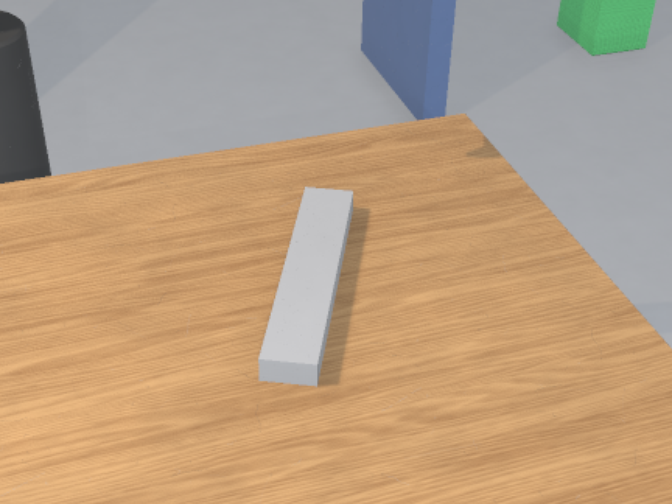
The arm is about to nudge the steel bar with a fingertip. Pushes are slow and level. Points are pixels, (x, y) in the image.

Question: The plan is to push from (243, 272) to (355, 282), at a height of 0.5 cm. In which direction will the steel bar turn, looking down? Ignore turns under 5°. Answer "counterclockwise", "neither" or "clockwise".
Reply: clockwise
